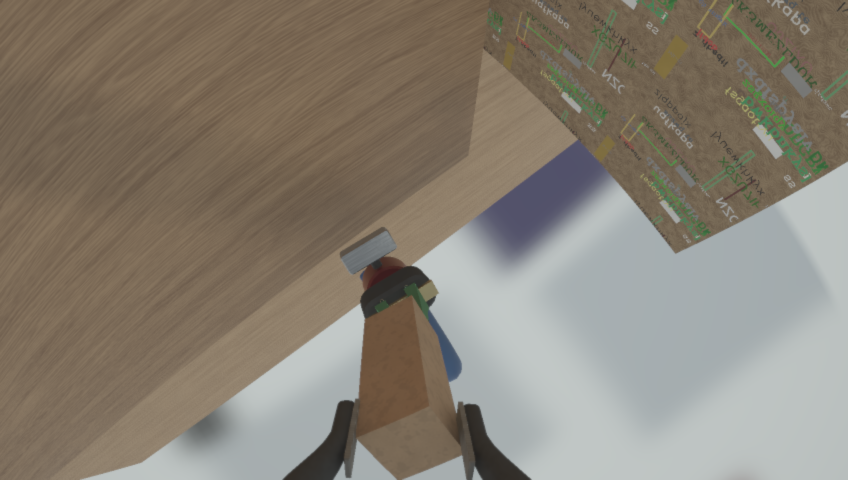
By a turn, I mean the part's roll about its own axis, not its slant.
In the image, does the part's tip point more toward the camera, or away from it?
away
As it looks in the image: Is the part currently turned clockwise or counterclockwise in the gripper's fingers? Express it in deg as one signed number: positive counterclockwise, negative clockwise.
31.7
